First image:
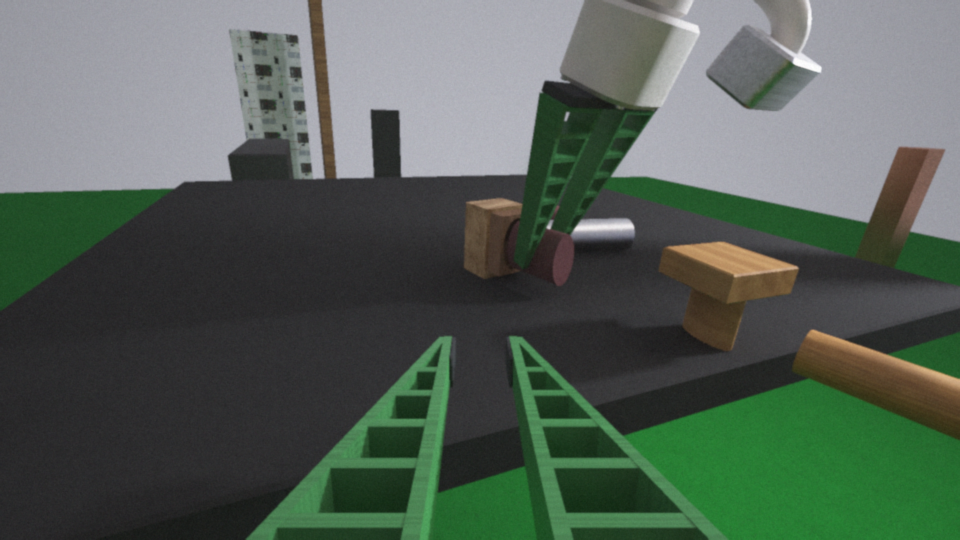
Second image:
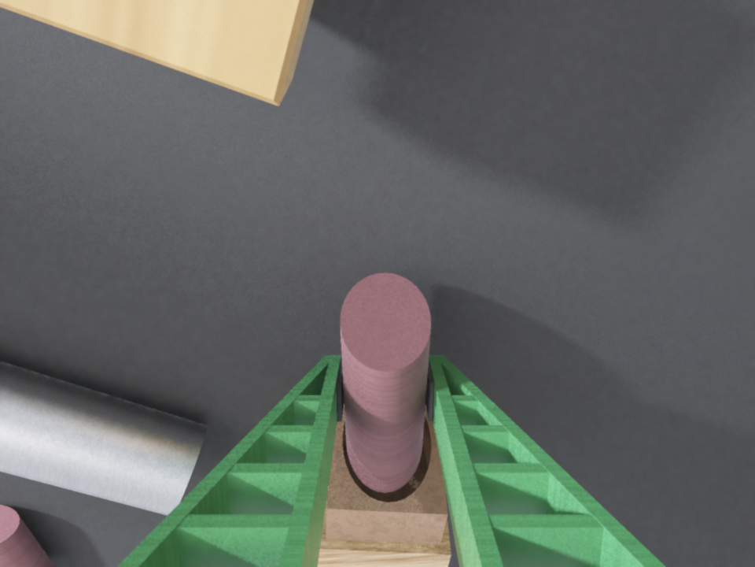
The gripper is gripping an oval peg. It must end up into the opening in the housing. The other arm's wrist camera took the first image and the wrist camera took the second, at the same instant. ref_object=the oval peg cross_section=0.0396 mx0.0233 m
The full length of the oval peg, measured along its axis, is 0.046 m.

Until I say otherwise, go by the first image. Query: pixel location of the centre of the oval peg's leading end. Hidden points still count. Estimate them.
(517, 244)
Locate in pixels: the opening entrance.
(516, 244)
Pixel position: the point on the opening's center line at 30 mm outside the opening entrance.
(542, 254)
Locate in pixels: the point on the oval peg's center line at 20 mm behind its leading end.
(536, 251)
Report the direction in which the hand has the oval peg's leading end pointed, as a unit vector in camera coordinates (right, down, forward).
[-0.65, -0.30, 0.70]
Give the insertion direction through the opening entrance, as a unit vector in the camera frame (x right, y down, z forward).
[-0.59, -0.32, 0.74]
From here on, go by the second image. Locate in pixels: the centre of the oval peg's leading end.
(384, 434)
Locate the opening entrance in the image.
(386, 437)
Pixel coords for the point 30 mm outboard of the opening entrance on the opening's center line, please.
(395, 366)
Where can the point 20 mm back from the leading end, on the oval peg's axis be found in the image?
(384, 388)
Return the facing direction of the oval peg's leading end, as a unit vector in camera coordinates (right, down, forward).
[0.00, 0.82, 0.57]
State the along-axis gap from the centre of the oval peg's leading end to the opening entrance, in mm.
1 mm
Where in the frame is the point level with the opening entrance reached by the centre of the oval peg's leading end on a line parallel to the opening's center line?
(384, 436)
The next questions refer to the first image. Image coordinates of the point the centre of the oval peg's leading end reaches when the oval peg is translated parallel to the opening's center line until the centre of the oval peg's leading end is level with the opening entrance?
(517, 244)
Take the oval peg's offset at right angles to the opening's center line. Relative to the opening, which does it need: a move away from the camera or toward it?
toward
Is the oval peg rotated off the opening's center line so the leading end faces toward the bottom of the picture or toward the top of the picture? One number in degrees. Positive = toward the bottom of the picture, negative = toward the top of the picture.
2
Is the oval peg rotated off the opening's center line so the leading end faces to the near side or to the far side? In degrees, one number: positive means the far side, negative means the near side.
-4
